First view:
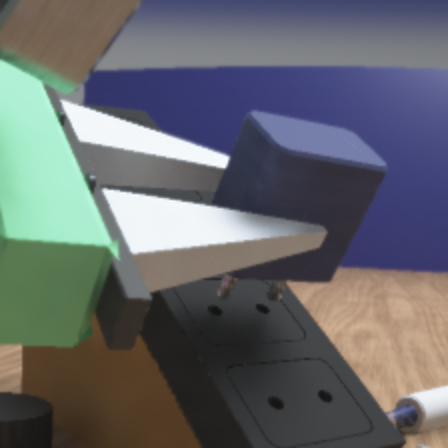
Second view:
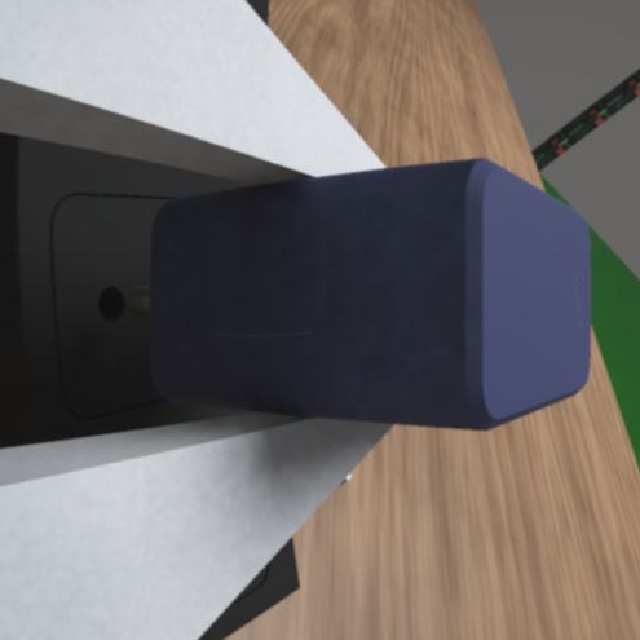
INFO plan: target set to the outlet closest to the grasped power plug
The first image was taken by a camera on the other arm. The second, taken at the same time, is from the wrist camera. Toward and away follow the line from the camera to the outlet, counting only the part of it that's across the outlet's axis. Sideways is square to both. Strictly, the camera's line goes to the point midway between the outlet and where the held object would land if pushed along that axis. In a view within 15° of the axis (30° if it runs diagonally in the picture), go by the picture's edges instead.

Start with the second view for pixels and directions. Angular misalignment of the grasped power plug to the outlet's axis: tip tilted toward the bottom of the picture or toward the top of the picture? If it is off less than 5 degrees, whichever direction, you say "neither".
neither
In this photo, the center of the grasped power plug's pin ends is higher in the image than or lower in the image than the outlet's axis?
Lower
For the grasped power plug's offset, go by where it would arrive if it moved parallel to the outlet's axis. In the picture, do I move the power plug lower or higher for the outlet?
Move it higher in the picture.
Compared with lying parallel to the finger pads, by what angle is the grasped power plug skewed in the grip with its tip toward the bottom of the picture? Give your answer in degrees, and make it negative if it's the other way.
0
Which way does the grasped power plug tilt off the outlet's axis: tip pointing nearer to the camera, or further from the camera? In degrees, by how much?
0 degrees
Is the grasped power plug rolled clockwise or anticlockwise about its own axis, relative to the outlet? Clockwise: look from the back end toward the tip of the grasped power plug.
Clockwise
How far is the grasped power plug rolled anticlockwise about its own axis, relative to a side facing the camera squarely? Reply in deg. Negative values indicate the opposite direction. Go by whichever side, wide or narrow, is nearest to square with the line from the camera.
-2
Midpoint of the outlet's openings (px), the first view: (239, 309)
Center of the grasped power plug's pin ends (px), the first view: (247, 296)
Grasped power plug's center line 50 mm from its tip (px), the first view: (309, 161)
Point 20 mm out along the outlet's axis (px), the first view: (262, 260)
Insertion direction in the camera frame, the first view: [-0.25, 0.79, 0.56]
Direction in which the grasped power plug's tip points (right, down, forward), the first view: [-0.25, 0.79, 0.56]
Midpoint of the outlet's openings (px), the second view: (158, 299)
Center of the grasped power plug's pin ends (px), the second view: (183, 304)
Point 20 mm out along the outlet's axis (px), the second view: (248, 296)
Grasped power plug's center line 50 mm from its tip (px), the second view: (485, 299)
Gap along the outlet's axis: 6 mm
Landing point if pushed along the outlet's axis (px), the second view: (158, 304)
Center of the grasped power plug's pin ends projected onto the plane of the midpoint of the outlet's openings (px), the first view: (240, 311)
